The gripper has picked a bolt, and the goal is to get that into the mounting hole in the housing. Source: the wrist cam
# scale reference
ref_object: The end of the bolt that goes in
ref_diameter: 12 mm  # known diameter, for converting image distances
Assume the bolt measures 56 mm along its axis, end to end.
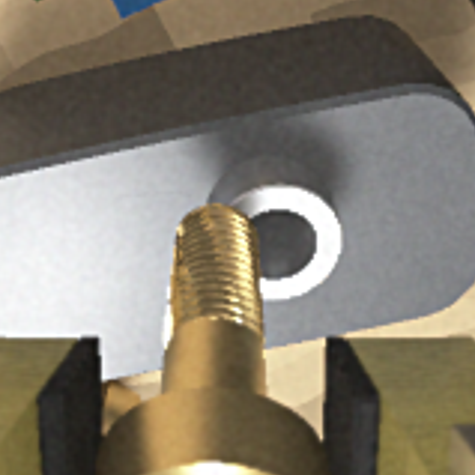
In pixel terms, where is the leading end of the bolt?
(216, 238)

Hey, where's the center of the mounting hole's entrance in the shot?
(276, 245)

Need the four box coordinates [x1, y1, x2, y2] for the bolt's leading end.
[176, 202, 257, 272]

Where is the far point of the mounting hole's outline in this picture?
(282, 279)

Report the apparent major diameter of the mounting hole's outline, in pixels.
85

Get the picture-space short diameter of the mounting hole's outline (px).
71

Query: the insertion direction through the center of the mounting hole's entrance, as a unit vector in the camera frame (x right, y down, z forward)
[-0.08, -0.54, 0.84]

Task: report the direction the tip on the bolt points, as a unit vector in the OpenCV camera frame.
[0.00, -0.54, 0.84]

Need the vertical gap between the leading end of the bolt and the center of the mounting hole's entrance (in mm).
4.1

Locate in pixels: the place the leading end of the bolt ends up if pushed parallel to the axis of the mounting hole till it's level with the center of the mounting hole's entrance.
(214, 223)

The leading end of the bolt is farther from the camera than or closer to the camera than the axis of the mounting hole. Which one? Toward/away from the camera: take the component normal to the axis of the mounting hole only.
Closer

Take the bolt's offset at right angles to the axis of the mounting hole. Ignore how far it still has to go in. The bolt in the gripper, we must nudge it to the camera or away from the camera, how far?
Away from the camera, 5.7 mm.

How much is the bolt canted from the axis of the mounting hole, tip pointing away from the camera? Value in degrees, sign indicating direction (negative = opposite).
1

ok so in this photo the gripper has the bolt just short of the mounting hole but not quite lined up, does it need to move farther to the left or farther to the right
farther to the right

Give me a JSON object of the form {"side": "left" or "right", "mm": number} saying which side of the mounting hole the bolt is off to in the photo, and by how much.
{"side": "left", "mm": 8.3}
